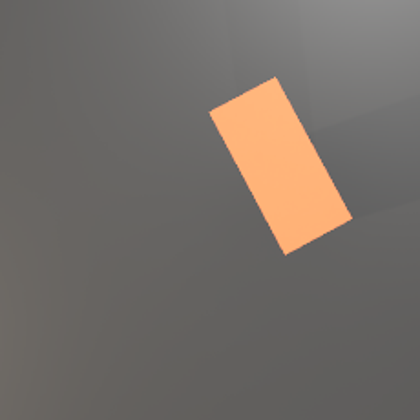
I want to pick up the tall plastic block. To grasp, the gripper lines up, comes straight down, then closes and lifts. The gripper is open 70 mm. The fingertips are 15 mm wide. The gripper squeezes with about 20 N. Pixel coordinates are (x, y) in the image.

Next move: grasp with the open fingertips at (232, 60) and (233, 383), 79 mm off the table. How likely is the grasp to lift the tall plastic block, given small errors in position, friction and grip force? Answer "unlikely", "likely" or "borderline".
borderline
